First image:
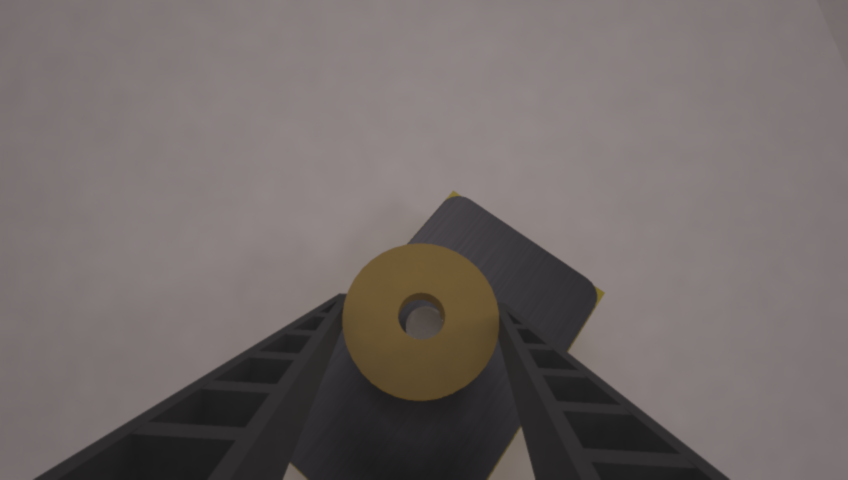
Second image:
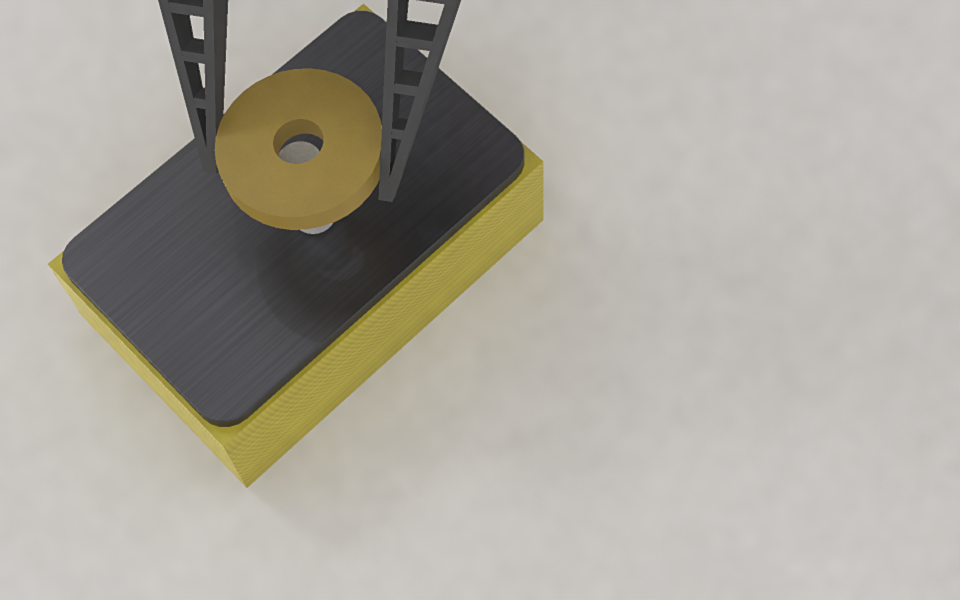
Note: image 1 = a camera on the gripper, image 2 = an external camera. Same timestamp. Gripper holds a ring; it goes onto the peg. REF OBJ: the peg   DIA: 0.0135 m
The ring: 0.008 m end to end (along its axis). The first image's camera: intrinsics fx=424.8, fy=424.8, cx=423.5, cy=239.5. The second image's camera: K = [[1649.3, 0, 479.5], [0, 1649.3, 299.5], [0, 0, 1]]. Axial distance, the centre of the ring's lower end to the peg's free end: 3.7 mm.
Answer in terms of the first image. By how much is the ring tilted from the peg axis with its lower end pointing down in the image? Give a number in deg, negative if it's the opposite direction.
0
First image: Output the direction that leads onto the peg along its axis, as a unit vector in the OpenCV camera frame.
[-0.02, 0.40, 0.92]
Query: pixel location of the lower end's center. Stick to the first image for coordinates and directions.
x=420, y=321
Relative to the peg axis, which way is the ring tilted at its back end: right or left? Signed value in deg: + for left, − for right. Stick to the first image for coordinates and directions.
-3
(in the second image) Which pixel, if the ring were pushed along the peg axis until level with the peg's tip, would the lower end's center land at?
x=305, y=161
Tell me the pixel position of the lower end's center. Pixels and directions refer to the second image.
x=303, y=155
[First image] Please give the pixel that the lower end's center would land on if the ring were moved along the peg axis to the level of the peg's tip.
x=420, y=324
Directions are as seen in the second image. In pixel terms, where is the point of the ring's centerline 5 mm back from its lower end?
x=300, y=147
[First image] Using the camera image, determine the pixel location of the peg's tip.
x=426, y=325
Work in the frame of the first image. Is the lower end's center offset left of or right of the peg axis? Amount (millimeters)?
Left, 2.0 mm
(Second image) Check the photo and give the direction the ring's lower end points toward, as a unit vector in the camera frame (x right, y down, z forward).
[0.08, 0.40, 0.91]
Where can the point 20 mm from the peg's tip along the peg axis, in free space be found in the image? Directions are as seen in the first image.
x=427, y=310
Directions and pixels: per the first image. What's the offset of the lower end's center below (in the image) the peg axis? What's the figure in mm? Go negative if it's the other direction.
-0.3
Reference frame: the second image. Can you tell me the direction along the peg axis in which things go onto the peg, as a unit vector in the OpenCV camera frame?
[0.04, 0.40, 0.92]
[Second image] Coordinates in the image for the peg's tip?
x=298, y=159
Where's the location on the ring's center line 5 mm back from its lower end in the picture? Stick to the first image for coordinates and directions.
x=421, y=318
